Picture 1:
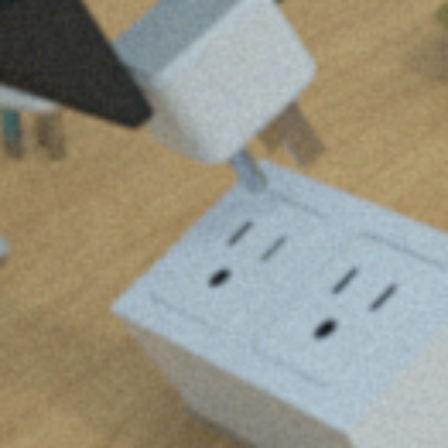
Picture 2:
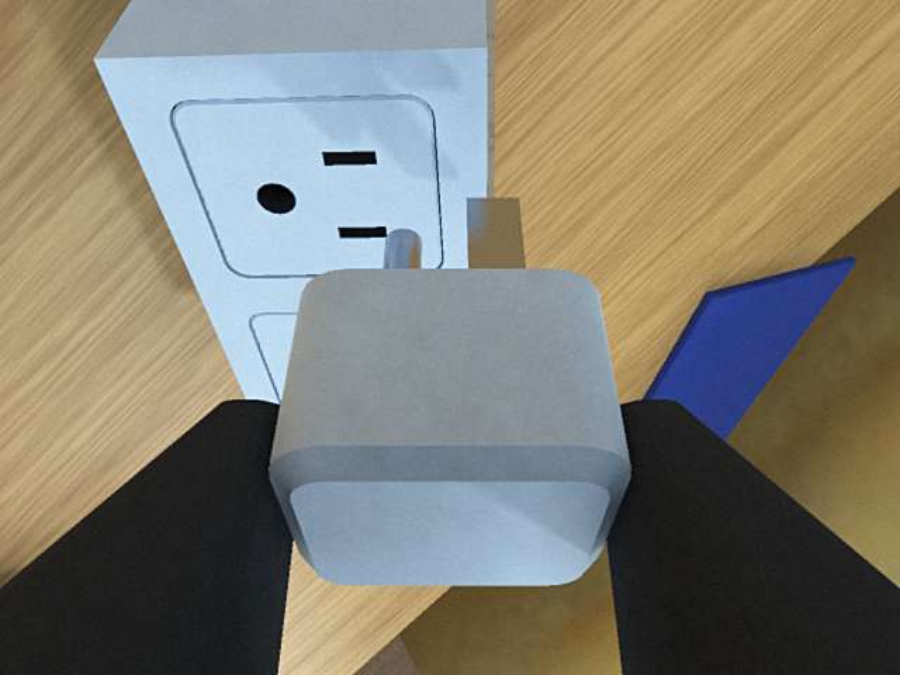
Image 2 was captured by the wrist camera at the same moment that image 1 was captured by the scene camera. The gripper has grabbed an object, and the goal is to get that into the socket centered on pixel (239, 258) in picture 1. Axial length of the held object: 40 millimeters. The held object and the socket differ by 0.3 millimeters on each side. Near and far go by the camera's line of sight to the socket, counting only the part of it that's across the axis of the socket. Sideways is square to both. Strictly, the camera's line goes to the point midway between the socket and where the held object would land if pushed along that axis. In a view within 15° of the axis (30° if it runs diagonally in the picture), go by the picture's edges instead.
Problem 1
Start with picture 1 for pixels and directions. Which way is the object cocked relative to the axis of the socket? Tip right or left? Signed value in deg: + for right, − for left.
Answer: -0.9
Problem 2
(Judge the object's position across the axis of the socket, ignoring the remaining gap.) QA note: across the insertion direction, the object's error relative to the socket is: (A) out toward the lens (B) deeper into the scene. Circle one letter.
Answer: B
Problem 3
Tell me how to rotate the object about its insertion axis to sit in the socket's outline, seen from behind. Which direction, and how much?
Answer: Counterclockwise, 2.2 degrees
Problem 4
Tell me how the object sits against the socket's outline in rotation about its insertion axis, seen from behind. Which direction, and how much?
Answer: Clockwise, 2.2 degrees
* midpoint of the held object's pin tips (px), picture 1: x=280, y=168
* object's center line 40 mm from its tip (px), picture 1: x=179, y=20
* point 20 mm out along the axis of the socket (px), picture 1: x=188, y=189
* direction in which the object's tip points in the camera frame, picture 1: [0.42, 0.69, 0.60]
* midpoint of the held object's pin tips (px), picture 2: x=450, y=239
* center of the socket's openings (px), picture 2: x=319, y=198
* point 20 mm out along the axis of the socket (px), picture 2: x=296, y=307
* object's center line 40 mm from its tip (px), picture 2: x=450, y=536
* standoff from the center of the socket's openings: 8.6 mm
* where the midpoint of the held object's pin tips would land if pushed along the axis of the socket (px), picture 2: x=451, y=196
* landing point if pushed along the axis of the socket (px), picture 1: x=300, y=197
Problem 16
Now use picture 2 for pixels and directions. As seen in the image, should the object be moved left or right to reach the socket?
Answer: Left
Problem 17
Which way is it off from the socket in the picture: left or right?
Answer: Right
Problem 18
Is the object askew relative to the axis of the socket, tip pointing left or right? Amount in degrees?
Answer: left, 0.9 deg
